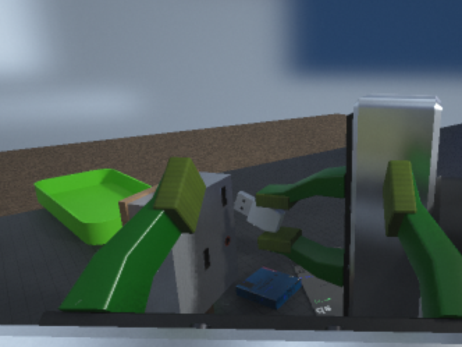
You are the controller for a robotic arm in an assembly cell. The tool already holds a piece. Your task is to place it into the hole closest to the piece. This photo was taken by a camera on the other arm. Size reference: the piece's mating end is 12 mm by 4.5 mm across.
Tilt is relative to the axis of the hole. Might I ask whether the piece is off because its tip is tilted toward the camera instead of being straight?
Yes

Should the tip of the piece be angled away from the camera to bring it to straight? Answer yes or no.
yes

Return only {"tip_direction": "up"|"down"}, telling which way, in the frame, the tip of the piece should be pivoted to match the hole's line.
{"tip_direction": "down"}

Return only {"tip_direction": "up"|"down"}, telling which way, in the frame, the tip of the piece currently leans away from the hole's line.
{"tip_direction": "up"}

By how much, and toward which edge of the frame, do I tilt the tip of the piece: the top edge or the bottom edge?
21° toward the bottom edge
